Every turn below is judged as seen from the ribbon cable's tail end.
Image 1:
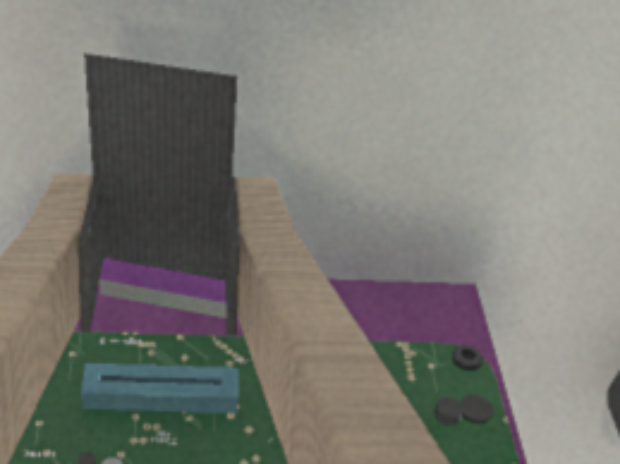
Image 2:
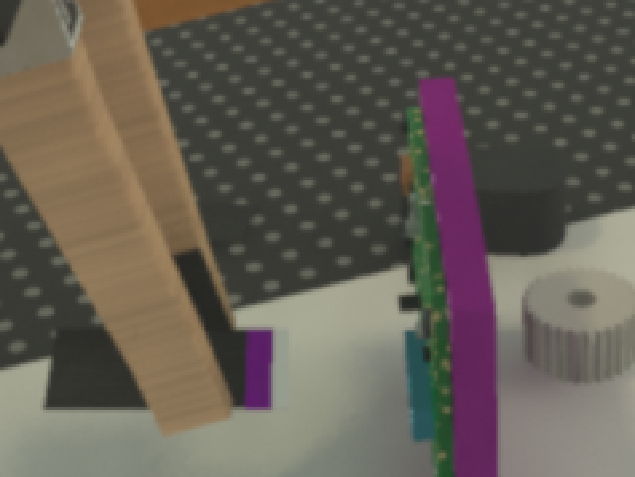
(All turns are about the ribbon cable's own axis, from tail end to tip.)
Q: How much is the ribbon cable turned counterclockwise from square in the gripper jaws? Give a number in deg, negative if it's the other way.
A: -12.6
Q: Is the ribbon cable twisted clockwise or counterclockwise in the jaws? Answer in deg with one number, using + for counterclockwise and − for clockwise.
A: -12.6
